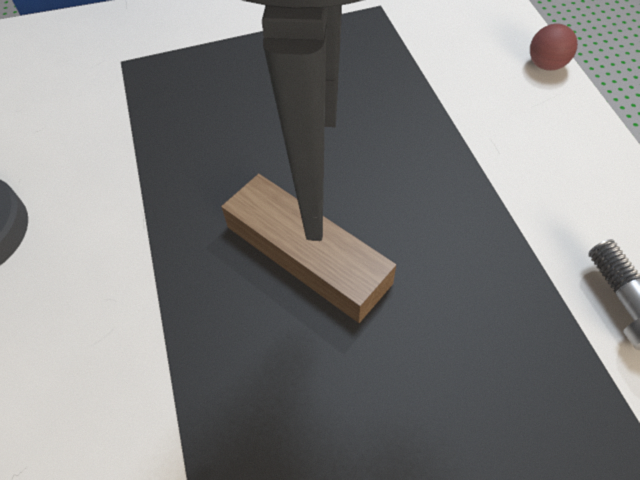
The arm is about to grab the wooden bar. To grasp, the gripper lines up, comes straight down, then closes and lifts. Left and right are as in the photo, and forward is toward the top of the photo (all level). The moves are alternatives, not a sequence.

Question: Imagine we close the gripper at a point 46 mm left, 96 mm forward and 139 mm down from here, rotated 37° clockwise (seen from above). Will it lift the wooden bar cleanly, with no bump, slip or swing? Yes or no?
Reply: No

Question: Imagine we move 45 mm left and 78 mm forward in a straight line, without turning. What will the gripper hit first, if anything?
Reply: Nothing

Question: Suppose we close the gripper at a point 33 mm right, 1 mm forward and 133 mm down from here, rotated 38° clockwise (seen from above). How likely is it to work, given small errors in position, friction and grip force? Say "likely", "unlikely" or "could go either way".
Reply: could go either way

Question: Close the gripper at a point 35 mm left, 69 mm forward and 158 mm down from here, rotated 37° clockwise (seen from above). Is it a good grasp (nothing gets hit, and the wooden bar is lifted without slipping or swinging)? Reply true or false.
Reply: false

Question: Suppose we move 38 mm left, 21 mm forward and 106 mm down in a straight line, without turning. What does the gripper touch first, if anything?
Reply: Nothing
